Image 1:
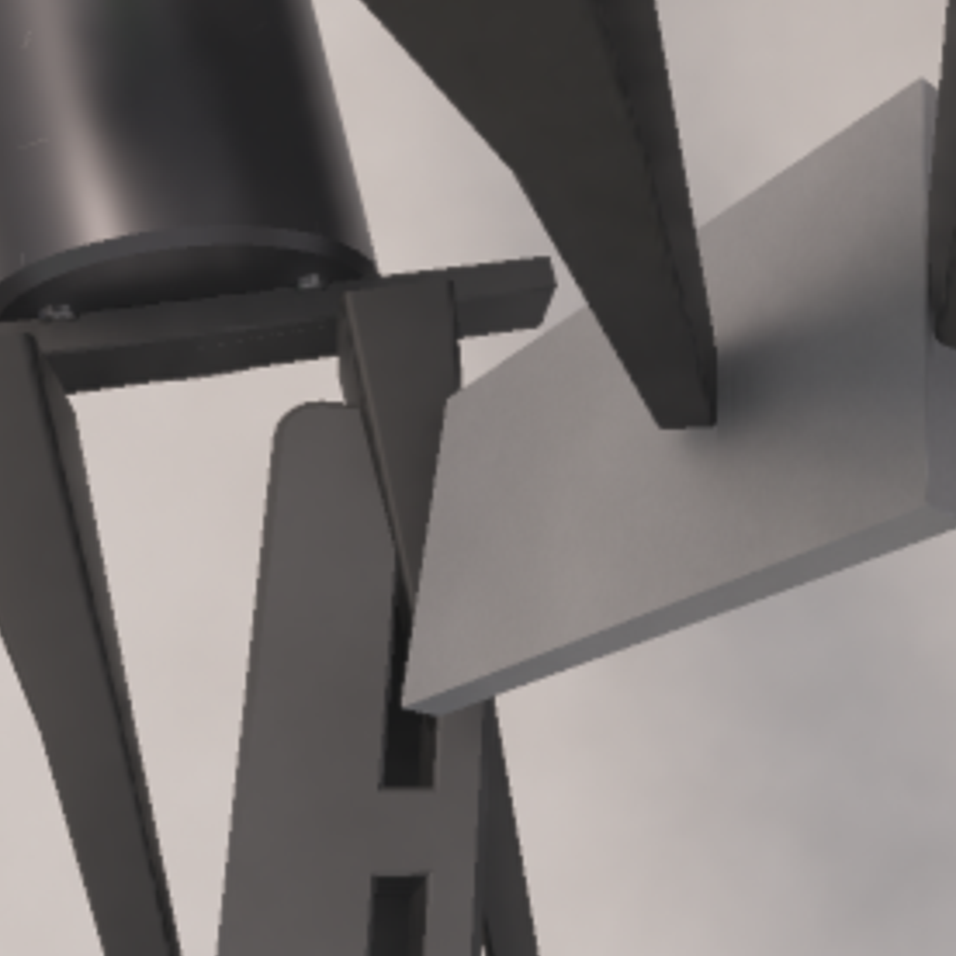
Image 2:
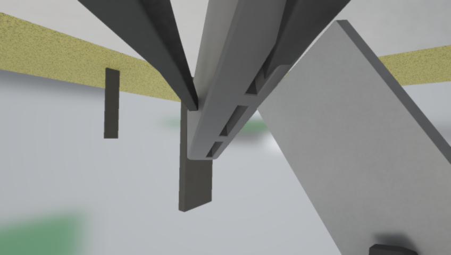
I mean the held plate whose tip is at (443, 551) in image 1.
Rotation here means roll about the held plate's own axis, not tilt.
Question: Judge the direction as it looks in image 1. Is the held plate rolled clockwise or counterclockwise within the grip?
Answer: clockwise
